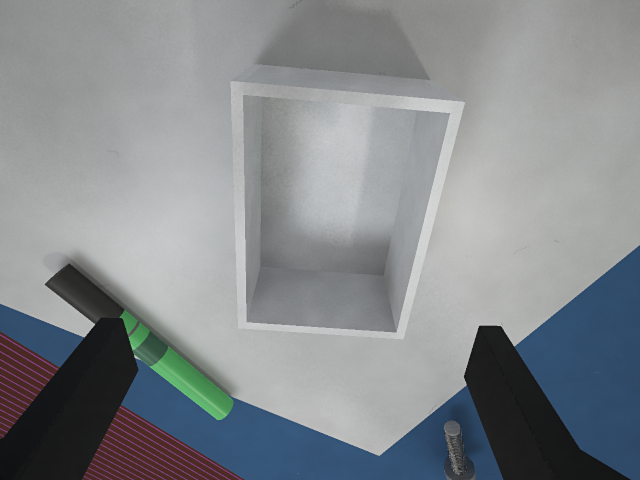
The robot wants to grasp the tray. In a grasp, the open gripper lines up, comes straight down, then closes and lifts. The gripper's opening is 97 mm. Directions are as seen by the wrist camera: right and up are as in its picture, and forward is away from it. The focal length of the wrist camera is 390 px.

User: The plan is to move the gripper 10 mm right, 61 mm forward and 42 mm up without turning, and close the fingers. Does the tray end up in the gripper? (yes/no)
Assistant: yes

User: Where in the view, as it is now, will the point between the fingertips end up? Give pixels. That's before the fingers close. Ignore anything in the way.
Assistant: (329, 215)
